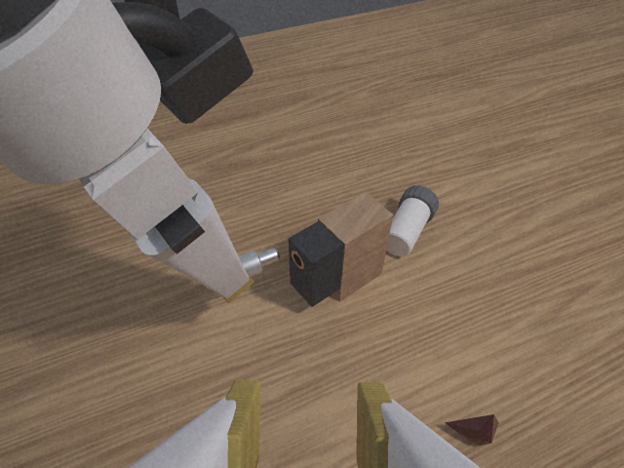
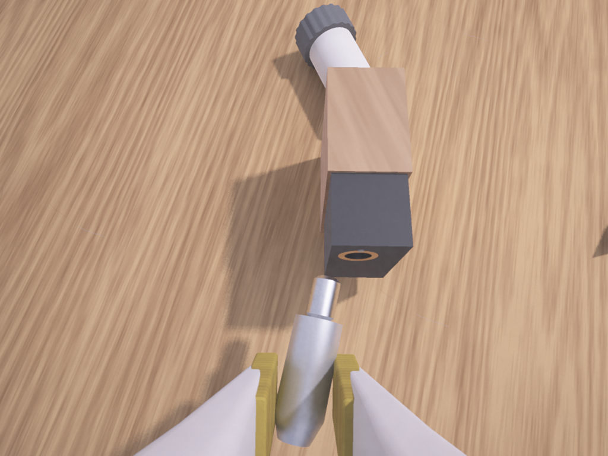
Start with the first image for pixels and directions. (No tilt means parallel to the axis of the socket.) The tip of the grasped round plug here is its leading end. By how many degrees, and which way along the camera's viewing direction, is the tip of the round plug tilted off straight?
8° toward the camera
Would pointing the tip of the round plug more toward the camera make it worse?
Yes
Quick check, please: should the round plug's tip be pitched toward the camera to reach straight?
No
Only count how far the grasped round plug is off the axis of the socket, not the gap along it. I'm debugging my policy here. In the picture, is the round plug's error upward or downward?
Upward
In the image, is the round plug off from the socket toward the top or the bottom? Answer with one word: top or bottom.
top
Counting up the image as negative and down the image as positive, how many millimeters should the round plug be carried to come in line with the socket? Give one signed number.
+10.2 mm
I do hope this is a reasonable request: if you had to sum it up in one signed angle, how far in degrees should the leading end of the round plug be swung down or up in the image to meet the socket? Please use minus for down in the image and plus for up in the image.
+9°
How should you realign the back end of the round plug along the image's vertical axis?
Tilt it down
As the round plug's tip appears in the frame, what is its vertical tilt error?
Tip tilted down
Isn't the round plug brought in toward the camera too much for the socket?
No
